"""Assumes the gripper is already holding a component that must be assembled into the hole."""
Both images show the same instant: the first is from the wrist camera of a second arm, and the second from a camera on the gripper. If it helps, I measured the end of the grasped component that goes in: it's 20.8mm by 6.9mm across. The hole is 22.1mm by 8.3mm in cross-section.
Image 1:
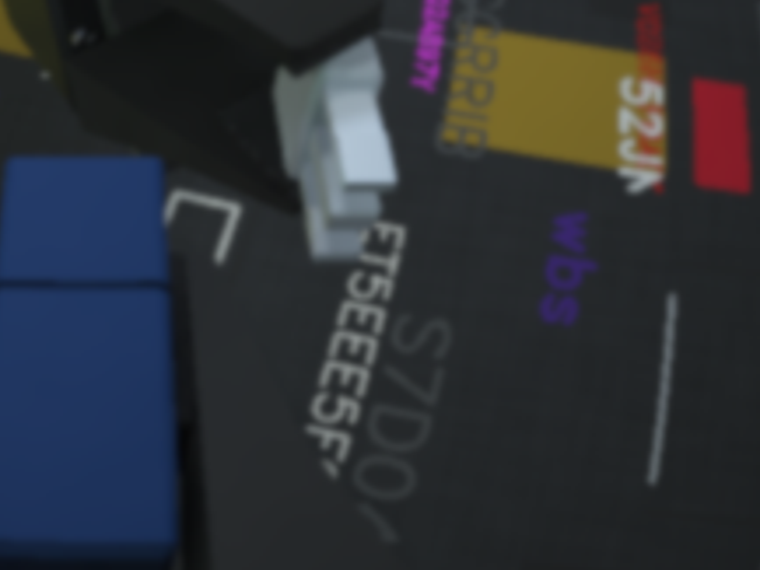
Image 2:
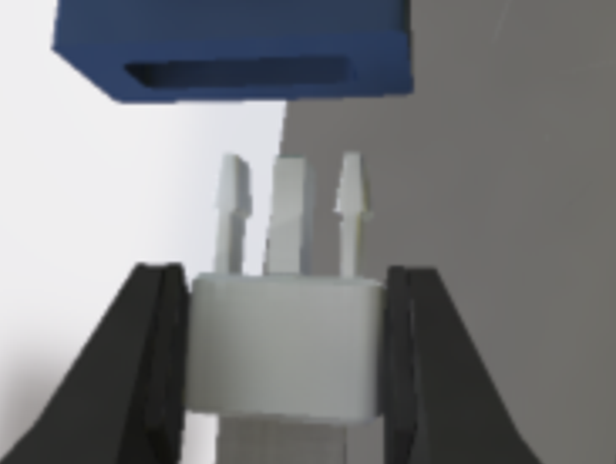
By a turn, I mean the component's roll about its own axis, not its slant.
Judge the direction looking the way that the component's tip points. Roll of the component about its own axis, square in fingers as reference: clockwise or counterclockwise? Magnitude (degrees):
12° counterclockwise

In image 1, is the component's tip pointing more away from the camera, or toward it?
Toward
